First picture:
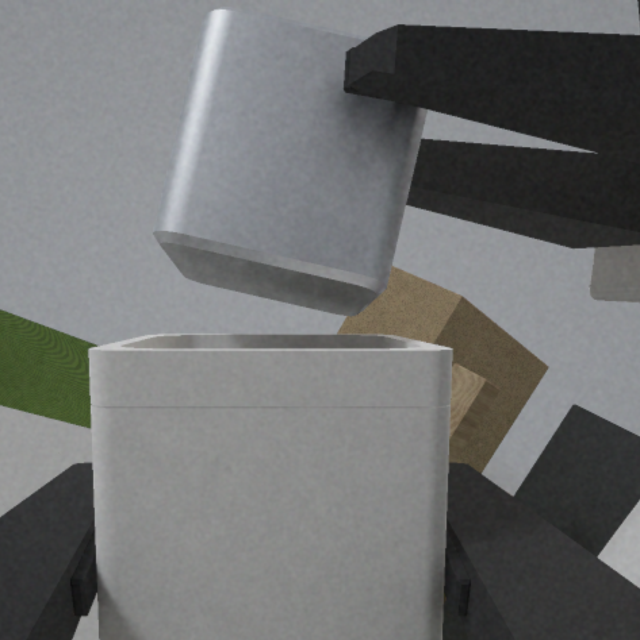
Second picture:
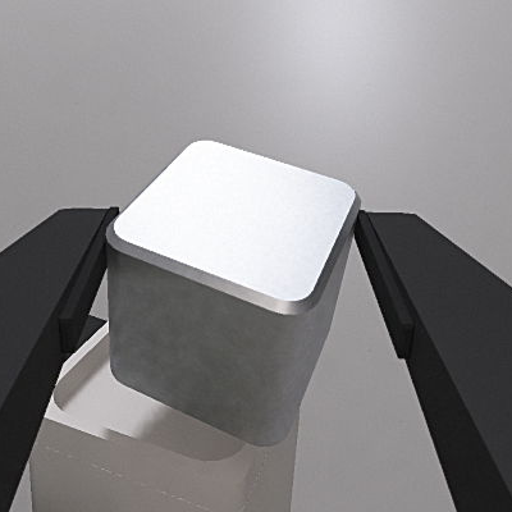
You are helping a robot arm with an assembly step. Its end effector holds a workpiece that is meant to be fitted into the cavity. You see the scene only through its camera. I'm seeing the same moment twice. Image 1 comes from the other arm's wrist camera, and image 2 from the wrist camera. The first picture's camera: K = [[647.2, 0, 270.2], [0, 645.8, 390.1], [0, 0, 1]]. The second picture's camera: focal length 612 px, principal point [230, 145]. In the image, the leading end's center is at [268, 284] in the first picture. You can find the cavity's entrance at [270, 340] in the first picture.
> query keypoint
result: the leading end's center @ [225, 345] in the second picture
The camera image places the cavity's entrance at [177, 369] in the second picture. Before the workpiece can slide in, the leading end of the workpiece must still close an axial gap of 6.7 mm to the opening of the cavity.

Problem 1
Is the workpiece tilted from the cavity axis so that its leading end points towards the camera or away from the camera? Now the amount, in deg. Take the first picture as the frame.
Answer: Towards, 8°

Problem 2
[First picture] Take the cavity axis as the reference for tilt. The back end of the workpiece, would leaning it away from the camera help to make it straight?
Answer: No

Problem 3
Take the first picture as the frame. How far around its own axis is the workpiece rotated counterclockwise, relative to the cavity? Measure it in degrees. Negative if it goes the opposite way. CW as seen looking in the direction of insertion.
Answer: -1

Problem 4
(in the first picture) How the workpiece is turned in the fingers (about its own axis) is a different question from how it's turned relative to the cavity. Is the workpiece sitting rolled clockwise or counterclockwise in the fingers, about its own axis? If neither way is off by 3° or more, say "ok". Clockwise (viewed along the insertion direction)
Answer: Clockwise

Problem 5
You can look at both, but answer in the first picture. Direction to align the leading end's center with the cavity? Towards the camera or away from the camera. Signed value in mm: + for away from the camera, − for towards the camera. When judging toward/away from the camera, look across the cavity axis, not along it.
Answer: -7.7

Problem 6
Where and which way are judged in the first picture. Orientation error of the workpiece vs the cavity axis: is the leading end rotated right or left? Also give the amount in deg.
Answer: Left, 13°

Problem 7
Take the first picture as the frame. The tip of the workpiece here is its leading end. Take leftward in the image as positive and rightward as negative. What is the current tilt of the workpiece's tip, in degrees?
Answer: 13°
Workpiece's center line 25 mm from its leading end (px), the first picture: [313, 92]
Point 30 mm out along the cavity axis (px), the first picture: [270, 67]
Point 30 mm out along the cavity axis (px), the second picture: [181, 192]
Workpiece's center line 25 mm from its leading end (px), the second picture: [241, 215]
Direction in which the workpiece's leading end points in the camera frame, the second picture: [-0.08, 0.84, 0.54]
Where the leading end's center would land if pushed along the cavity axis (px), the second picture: [223, 382]
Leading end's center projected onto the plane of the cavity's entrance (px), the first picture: [268, 337]

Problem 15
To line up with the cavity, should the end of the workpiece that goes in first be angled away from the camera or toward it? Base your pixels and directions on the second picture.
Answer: toward

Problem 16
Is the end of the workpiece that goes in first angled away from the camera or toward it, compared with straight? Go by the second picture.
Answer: away
